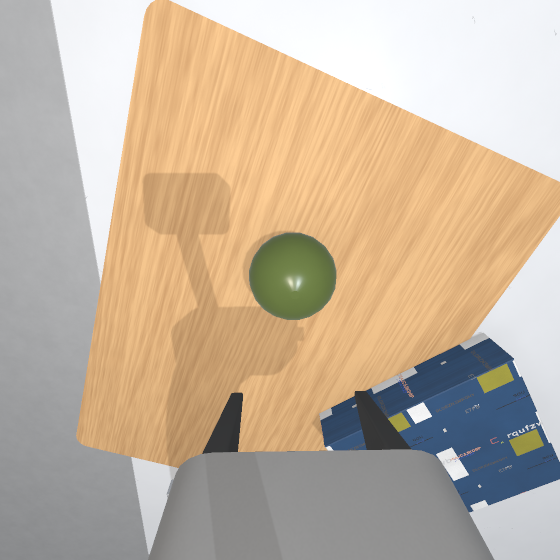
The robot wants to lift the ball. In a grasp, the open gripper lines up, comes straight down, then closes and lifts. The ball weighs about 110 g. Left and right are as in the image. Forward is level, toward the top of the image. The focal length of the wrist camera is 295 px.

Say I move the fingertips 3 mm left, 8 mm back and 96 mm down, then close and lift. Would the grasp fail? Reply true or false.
true
